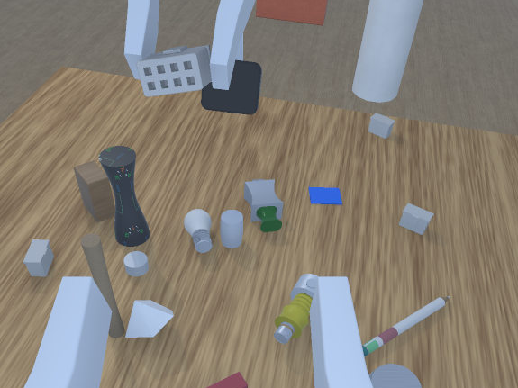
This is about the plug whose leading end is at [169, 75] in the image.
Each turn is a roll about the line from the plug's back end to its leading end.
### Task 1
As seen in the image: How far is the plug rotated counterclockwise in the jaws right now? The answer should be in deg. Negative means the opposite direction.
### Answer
15
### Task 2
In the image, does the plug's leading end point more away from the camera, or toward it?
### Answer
toward
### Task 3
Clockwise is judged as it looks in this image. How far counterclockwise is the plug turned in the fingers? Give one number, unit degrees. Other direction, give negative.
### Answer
15
